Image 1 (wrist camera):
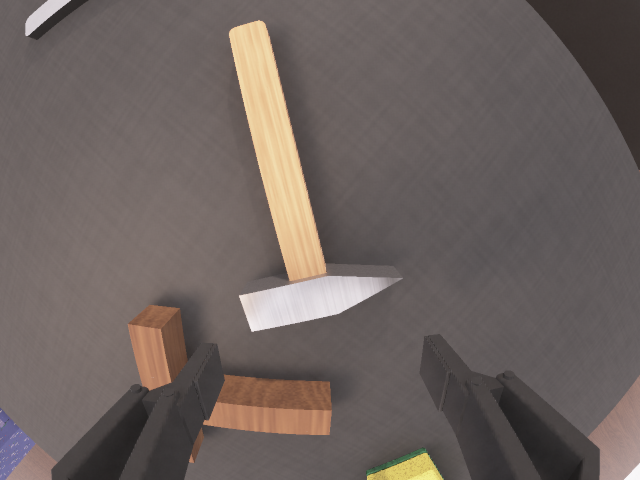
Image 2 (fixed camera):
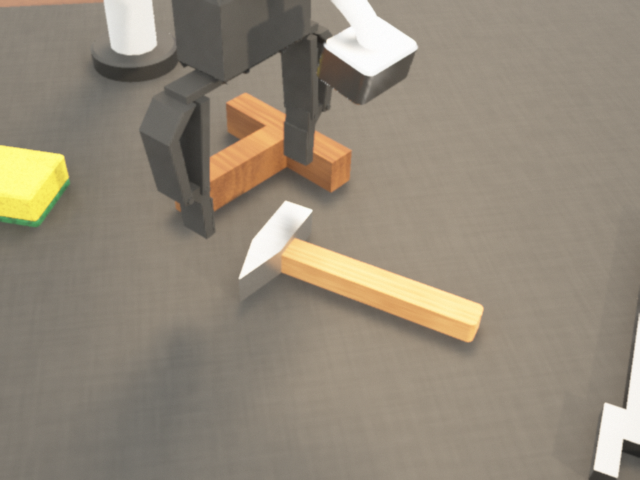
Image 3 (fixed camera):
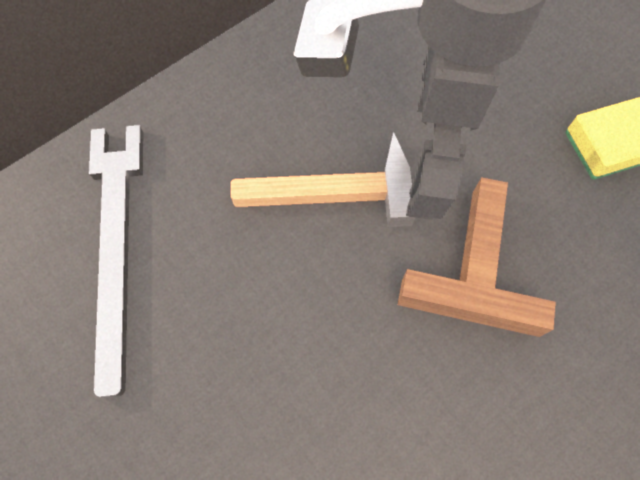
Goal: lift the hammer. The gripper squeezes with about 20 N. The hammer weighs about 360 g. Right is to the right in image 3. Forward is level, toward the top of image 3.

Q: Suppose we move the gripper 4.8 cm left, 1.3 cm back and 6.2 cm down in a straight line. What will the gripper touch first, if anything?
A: The hammer
